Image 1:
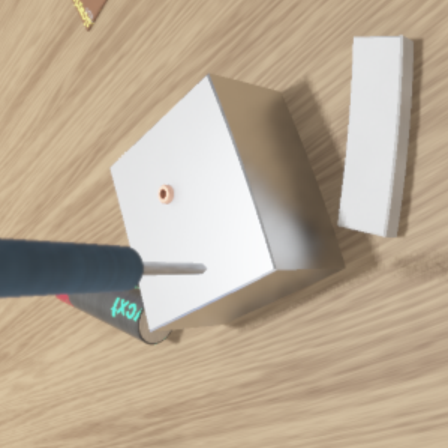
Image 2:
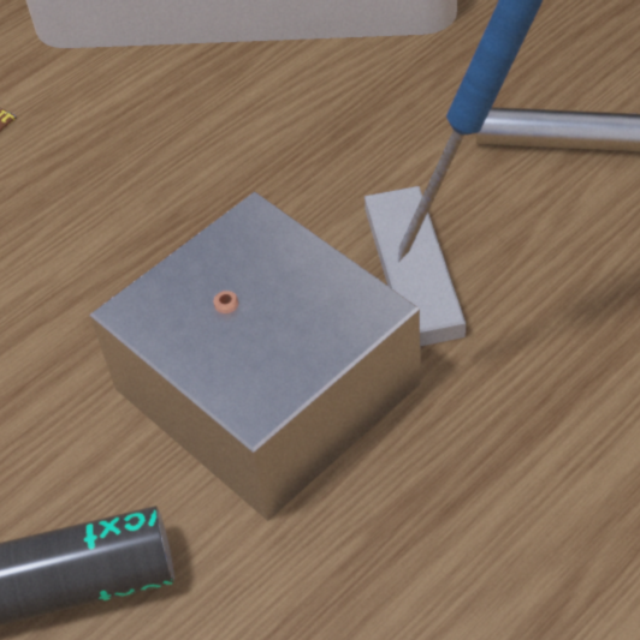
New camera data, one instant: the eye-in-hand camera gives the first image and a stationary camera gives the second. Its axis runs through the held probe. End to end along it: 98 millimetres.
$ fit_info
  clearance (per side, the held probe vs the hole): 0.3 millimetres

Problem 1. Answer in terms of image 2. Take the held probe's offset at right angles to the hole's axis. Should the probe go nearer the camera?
No
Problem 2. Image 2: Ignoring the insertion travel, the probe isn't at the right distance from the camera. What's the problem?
It's too close to the camera.
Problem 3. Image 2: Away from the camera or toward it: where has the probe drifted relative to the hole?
Toward it
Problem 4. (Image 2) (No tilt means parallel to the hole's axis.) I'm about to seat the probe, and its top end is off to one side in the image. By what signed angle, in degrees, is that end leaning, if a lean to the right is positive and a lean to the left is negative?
23°
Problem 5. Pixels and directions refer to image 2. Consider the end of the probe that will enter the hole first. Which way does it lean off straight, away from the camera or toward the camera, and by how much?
Toward the camera, 9°
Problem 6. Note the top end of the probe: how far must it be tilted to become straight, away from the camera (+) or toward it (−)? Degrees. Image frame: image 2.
-9°
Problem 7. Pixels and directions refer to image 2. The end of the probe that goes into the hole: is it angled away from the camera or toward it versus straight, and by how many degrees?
Toward the camera, 9°
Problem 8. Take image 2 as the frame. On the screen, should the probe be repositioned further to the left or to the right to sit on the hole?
It should be repositioned further to the left.
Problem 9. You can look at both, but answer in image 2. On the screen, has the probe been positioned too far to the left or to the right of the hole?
It has been positioned too far to the right.
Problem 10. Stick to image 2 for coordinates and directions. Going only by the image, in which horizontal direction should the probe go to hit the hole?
Leftward
